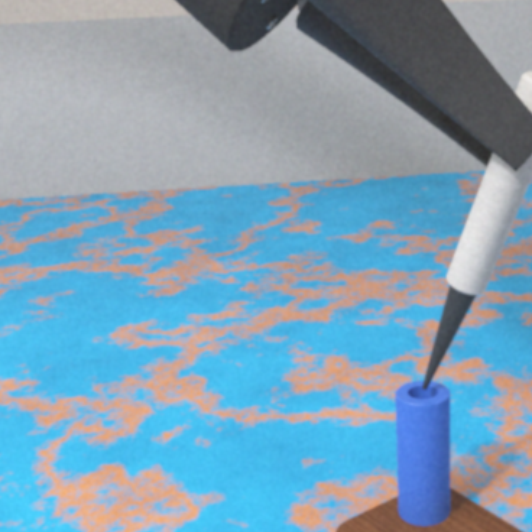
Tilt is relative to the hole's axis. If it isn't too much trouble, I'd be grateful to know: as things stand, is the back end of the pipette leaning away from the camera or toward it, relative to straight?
Toward
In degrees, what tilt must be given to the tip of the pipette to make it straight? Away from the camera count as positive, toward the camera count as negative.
-10.3°
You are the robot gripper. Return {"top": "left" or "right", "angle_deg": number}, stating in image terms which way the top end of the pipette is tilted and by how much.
{"top": "right", "angle_deg": 18.0}
